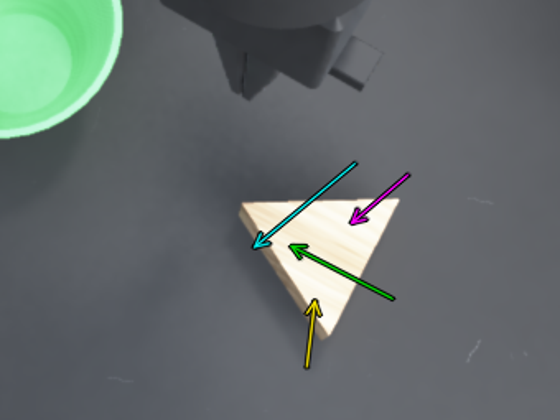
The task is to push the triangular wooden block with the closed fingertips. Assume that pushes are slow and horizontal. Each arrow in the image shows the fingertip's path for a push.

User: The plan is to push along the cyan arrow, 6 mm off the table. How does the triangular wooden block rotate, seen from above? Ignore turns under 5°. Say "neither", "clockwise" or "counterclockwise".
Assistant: counterclockwise
